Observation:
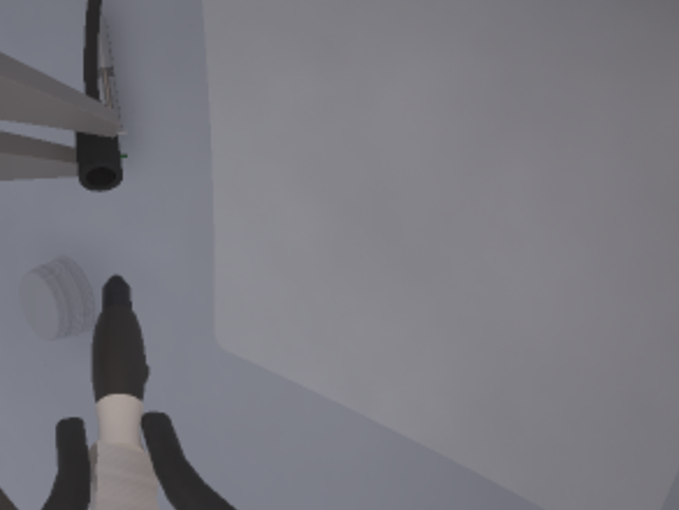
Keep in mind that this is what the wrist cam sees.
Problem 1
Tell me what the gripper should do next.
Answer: Tilt the held insert's rear end 2.7° to the right and 14.1° further from the camera, pivoting on its leading end. Shift the held insert 1.1 mm to the left and 3.6 mm nearer to the camera. Then slide it straight in.

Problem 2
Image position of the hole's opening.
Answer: x=100, y=177

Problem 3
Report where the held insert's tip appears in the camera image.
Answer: x=116, y=279

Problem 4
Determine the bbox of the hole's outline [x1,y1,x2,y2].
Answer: [85, 167, 115, 187]

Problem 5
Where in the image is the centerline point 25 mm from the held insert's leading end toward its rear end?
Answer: x=118, y=358

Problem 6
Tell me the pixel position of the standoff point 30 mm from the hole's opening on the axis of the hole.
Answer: x=110, y=270

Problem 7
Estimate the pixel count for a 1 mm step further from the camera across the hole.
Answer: 2.5

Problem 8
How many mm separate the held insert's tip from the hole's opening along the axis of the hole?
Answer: 30.3 mm

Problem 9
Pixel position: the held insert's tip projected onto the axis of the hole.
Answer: x=110, y=271

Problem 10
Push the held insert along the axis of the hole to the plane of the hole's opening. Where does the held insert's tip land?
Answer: x=106, y=185

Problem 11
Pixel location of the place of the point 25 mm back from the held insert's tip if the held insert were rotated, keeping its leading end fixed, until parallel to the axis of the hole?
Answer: x=124, y=373
